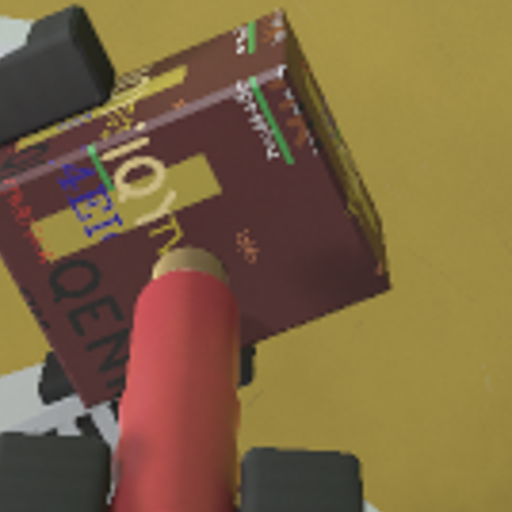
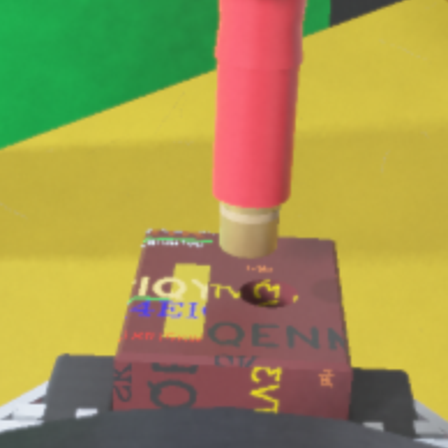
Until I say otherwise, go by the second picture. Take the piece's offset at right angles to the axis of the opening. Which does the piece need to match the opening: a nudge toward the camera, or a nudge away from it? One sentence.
It needs a nudge toward the camera.
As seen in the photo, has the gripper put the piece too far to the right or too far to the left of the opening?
It has put it too far to the left.
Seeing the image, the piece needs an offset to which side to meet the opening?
The right
